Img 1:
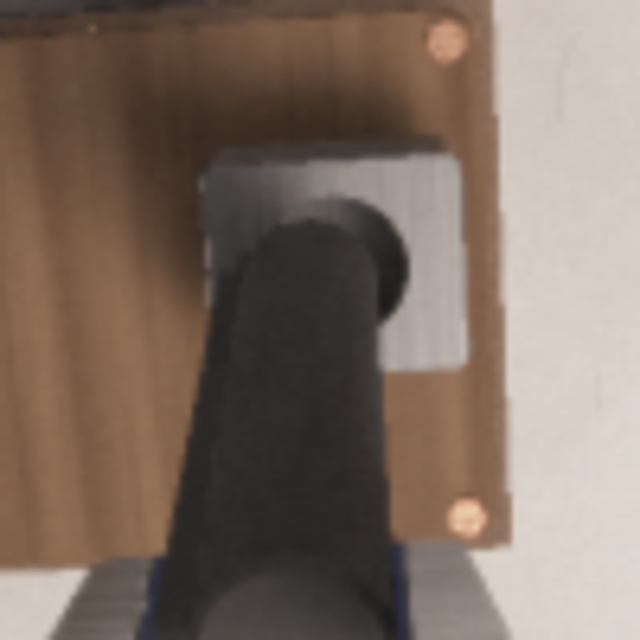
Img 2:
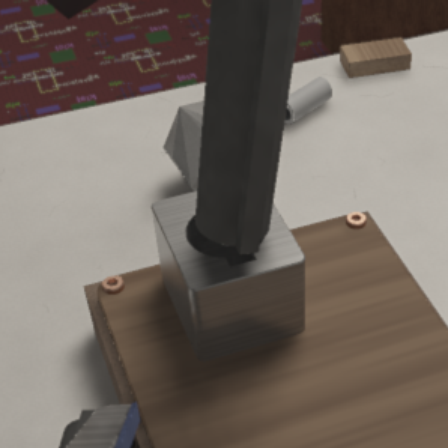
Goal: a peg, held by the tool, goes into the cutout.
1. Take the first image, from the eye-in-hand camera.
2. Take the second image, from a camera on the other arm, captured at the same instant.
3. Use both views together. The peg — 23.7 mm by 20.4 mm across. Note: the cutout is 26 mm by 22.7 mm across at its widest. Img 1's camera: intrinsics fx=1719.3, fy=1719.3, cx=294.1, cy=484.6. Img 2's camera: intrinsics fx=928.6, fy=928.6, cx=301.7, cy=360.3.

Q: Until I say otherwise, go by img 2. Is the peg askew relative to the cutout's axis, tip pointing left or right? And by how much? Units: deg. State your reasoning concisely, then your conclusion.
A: Tip at (232, 226)
50 mm back along its center line: (250, 55)
If it were straight, that would be at (220, 60)
The difference has a component of 31.1 px right
At about 4.28 px/mm, that's 31.1 / 4.28 = 7.3 mm
Its tail end leans asin(7.3 / 50) = 8° that way, so its tip points left
Final answer: 8° left

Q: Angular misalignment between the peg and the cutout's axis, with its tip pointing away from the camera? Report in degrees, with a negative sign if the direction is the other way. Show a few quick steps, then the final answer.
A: If it were straight, the peg would be seen about 50° from end-on
It's seen about 53° from end-on
Its tail end leans 53 - 50 = 3° away from the camera, so its tip points towards the camera
Final answer: -3

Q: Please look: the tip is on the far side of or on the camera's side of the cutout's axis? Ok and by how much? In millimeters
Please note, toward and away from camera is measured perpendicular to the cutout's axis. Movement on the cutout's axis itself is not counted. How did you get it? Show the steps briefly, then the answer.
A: Tip at (232, 226), cutout at (226, 230)
Gap along the axis ≈ 4.4 mm
Pushed straight in, it lands at (233, 238)
Its miss has a component of 8.5 px towards the camera
Scale that way ≈ 2.38 px/mm
Offset = 8.5 / 2.38 = 3.6 mm
Final answer: 3.6 mm to the camera's side
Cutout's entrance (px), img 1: (335, 270)
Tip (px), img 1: (309, 281)
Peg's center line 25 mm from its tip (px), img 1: (306, 341)
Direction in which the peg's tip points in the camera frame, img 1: [0.02, -0.44, 0.90]
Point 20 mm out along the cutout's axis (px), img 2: (221, 171)
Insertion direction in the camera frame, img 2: [0.00, 0.66, 0.75]
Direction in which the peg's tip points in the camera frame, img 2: [-0.14, 0.70, 0.70]
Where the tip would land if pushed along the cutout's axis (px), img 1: (310, 276)
